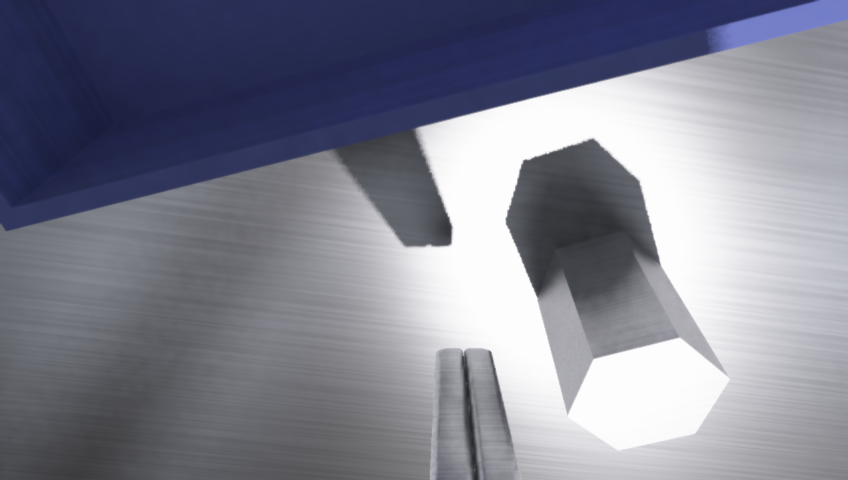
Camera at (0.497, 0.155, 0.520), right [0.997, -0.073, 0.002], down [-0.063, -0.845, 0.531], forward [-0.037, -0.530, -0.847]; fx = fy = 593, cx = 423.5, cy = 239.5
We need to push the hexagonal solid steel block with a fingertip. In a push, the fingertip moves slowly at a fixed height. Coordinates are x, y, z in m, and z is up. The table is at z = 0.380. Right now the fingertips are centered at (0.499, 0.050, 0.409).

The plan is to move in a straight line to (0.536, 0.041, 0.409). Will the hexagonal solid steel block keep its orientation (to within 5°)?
No.
